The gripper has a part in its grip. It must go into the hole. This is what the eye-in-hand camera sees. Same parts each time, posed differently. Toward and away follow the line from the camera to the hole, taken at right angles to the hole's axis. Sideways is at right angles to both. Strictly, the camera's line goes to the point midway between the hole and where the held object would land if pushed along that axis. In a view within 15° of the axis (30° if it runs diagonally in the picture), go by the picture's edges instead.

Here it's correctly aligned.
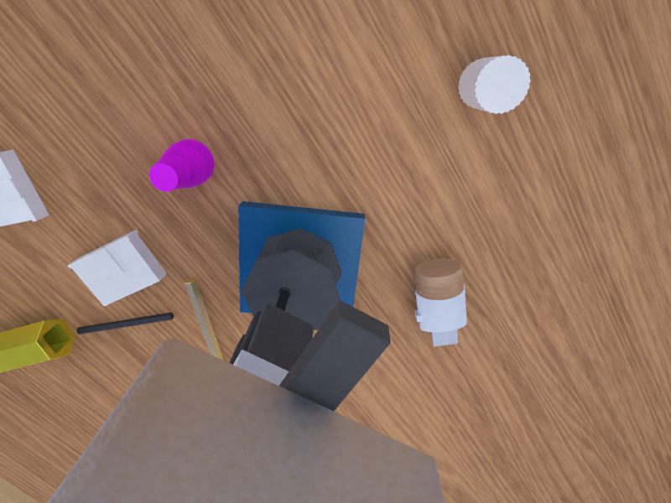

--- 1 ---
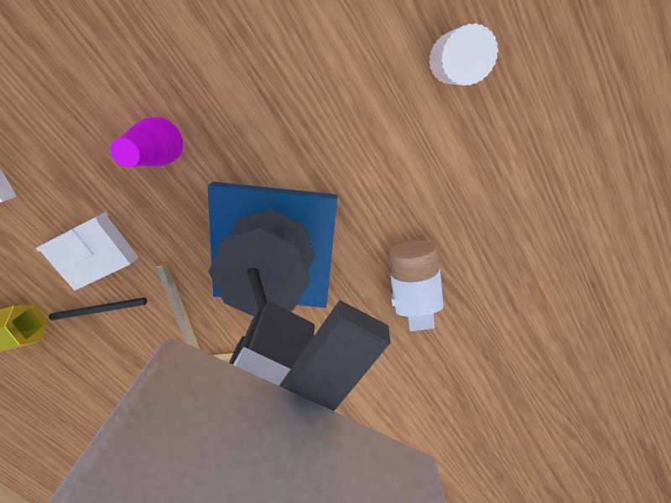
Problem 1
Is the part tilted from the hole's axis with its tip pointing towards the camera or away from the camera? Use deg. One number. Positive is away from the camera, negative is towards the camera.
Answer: -9.5

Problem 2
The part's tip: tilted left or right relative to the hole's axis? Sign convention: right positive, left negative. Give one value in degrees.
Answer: -30.3
